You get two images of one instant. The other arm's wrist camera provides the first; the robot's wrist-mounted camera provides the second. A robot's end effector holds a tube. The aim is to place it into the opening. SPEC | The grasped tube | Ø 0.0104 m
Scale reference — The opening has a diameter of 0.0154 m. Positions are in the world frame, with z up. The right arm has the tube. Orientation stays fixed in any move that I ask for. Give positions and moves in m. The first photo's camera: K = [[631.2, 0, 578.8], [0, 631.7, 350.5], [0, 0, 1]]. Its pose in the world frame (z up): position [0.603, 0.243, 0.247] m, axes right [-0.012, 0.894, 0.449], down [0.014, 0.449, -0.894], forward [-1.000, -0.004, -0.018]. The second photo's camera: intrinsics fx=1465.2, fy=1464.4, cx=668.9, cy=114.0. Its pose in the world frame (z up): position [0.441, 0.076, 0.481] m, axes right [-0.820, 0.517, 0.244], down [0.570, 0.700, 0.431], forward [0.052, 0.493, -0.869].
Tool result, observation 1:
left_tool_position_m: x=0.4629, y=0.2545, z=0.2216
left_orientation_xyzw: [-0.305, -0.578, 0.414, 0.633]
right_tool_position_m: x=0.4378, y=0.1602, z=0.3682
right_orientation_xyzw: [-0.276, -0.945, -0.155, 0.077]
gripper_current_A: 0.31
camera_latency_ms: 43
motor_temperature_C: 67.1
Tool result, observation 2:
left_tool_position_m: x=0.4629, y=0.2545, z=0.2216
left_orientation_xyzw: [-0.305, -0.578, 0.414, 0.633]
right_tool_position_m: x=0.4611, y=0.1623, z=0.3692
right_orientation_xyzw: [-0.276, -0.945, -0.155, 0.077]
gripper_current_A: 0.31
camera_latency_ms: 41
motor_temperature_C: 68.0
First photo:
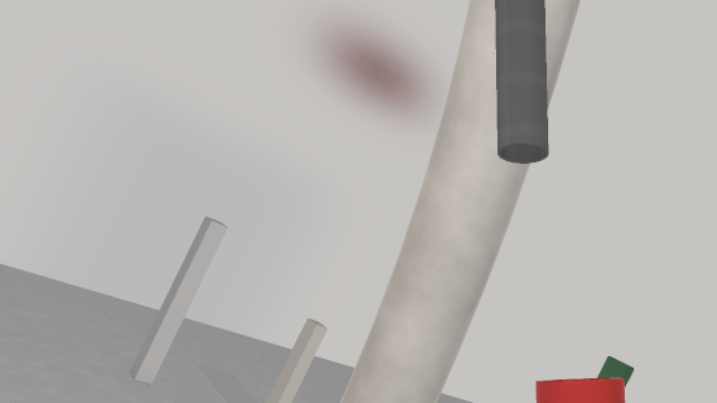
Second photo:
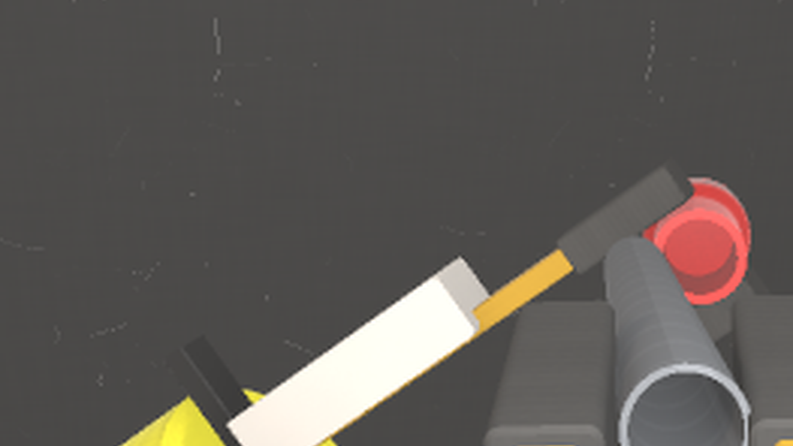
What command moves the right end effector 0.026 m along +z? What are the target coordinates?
x=0.4611, y=0.1623, z=0.3952
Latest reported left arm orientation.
[-0.305, -0.578, 0.414, 0.633]
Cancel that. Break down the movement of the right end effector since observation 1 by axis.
x=0.0233, y=0.0021, z=0.0010
